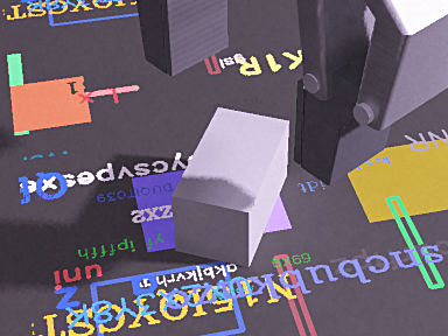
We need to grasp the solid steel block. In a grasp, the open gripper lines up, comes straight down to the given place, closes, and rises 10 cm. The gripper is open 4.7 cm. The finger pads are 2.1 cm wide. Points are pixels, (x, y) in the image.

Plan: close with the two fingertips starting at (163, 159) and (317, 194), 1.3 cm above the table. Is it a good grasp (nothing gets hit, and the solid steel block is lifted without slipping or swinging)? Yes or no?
Yes
